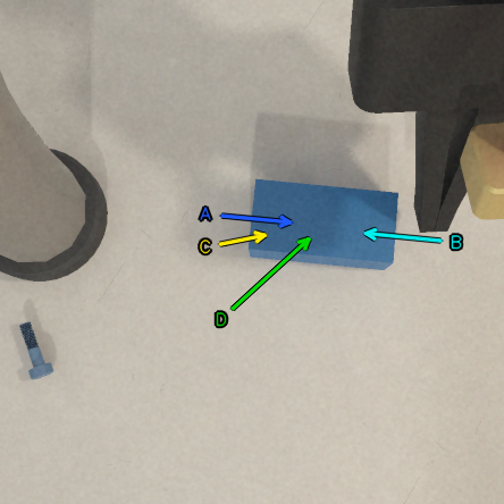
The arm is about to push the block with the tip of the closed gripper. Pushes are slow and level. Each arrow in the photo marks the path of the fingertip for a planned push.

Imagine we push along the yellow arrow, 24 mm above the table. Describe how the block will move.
It slides along with almost no turn.
